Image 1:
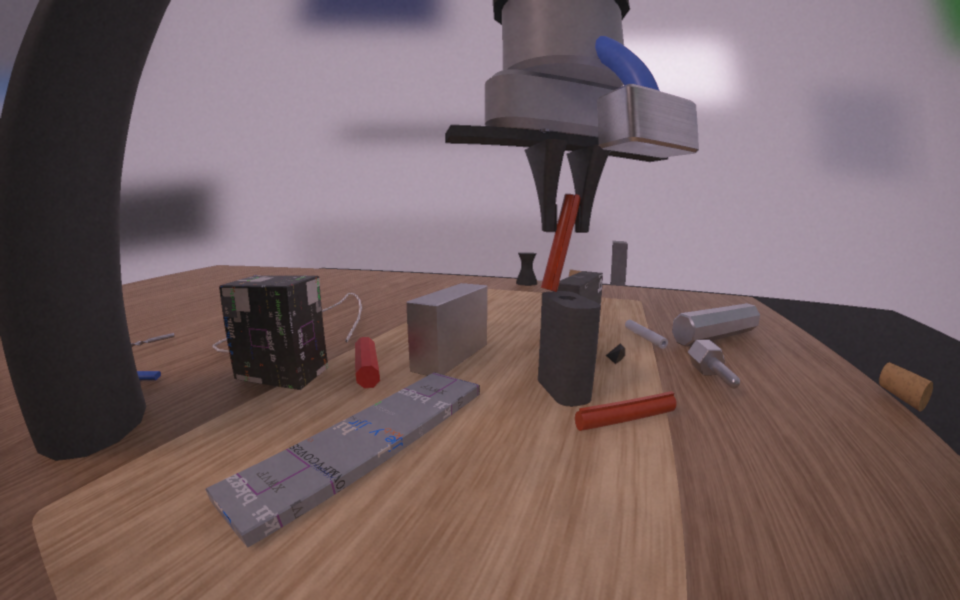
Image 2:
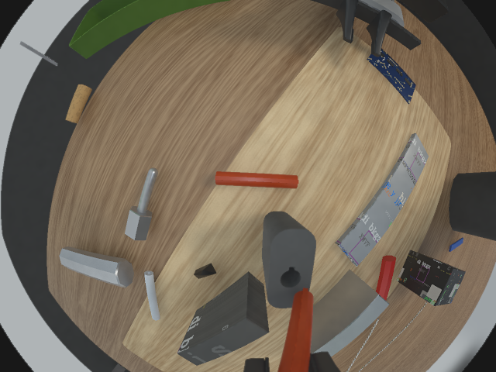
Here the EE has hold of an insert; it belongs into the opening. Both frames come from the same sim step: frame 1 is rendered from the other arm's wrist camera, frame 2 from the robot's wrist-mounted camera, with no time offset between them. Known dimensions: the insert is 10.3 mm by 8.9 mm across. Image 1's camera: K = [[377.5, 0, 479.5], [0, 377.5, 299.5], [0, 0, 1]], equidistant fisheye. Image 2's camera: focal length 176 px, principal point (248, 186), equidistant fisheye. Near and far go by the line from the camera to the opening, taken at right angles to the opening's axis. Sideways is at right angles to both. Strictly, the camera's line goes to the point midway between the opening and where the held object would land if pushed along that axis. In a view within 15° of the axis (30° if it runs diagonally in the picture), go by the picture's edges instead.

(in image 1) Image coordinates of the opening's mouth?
(567, 297)
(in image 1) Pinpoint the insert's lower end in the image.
(548, 289)
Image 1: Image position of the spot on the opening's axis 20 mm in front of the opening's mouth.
(569, 258)
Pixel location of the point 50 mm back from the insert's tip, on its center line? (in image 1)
(571, 199)
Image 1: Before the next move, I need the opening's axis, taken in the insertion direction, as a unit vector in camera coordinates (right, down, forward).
[0.00, 0.98, 0.22]
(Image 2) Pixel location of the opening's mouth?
(290, 279)
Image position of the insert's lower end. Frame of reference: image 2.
(303, 297)
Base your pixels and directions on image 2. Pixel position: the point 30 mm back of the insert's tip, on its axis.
(296, 352)
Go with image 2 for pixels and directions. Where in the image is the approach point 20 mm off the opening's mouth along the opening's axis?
(302, 306)
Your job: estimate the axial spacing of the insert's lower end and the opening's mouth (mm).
2.4 mm
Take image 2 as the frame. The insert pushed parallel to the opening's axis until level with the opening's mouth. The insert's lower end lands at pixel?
(302, 294)
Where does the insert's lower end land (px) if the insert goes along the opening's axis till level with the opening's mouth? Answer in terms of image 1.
(548, 294)
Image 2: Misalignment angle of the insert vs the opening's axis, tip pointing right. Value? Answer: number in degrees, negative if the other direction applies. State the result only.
18
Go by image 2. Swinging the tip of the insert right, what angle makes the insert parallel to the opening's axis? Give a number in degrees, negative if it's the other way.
-18
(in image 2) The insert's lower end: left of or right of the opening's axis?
right
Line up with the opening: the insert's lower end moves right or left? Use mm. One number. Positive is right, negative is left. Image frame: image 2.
-1.9
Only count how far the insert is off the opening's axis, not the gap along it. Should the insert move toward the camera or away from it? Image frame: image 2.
toward
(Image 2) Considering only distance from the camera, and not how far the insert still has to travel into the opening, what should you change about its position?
Move it closer to the camera
